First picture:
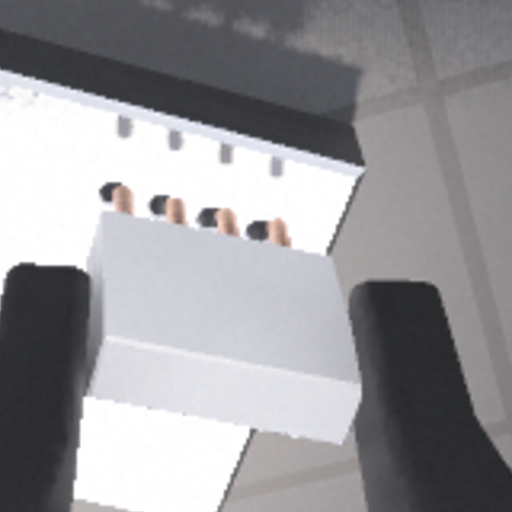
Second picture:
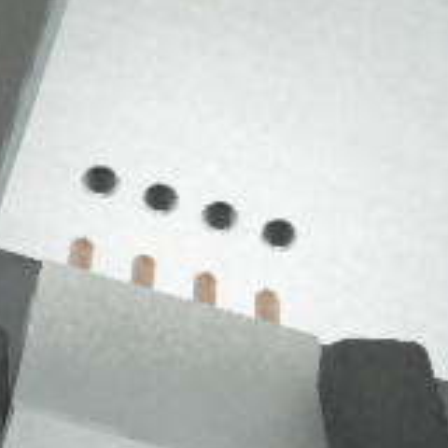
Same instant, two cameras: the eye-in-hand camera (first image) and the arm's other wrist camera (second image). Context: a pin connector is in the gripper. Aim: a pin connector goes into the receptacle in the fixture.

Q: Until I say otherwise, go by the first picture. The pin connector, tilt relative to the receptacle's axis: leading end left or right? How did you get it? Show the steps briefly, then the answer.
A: Leading end at (200, 210)
20 mm back along its center line: (219, 338)
If it were straight, that would be at (211, 337)
The difference has a component of 8.1 px right
At about 12.14 px/mm, that's 8.1 / 12.14 = 0.7 mm
Its rear end leans asin(0.7 / 20) = 2° that way, so its leading end points left
Answer: Left
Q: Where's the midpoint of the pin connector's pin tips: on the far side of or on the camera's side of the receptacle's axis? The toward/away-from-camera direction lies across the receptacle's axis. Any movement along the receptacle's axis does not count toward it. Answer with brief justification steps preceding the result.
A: The first picture: leading end at (200, 210), receptacle at (186, 213)
The second picture: leading end at (174, 273), receptacle at (189, 208)
Let g be the gap along the axis, d the offset away from the first picture's camera, and s the offset to the right in the first picture
s ≈ 1.4 mm
In the first picture it looks -0.2 mm out along the axis: 0.52 g + 0.85 d - 0.01 s = -0.2
In the second picture it looks 5.1 mm out along the axis: 0.48 g - 0.88 d + 0.04 s = 5.1
Solving: g = 4.8 mm, d = -3.1 mm
Answer: Camera's side
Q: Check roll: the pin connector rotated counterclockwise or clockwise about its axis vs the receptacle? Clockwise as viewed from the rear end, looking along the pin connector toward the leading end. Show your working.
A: Across its leading end, its midline runs from (114, 192) to (285, 228)
Matched to the receptacle, that would run from (115, 190) to (284, 231)
So it's rolled about 2° counterclockwise
Answer: Counterclockwise
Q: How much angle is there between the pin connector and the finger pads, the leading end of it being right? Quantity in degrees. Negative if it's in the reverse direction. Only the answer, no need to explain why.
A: -4
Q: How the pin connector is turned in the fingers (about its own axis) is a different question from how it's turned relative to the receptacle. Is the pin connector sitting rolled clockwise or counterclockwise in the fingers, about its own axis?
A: Clockwise
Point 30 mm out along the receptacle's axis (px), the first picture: (199, 408)
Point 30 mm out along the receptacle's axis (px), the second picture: (191, 428)
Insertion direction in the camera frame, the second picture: [0.07, -0.40, 0.91]
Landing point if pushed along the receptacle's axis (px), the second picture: (174, 243)
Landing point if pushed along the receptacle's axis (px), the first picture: (198, 185)
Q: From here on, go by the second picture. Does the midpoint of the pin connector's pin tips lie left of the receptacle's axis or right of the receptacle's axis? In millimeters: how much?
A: Left, 1.2 mm
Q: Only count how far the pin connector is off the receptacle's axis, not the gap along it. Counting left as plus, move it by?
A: -1.2 mm
